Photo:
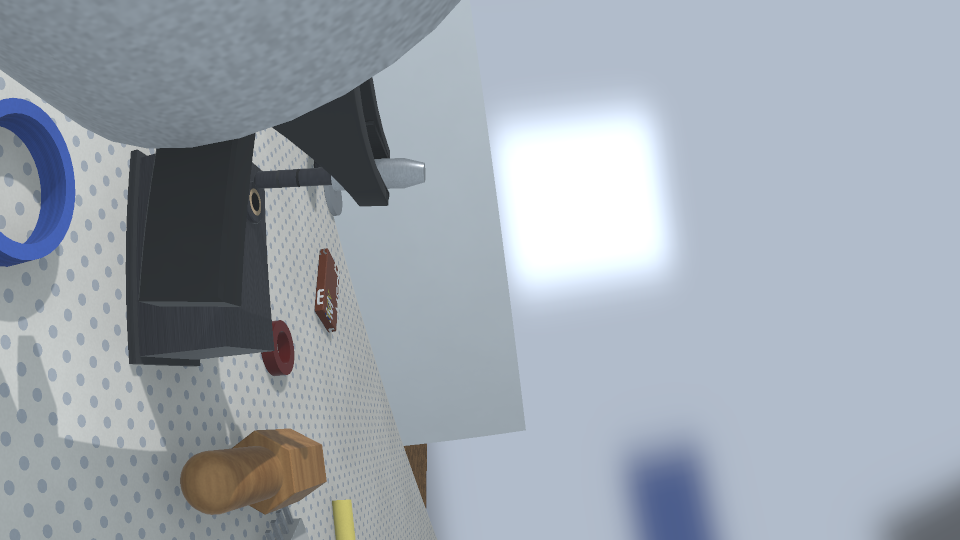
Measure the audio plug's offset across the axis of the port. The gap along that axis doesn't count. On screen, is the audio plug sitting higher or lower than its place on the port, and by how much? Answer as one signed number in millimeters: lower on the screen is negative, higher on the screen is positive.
+7.6 mm

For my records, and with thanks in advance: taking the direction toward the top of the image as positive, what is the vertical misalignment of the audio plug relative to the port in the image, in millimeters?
+7.6 mm

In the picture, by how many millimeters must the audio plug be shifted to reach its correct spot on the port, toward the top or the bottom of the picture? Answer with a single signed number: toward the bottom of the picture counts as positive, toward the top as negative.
+7.6 mm

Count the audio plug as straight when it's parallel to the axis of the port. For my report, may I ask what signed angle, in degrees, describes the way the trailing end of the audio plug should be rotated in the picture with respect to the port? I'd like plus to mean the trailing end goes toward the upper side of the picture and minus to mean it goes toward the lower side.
+7°

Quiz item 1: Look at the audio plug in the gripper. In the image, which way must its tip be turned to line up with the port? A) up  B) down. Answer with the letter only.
B

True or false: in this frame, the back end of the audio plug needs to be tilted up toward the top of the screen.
True
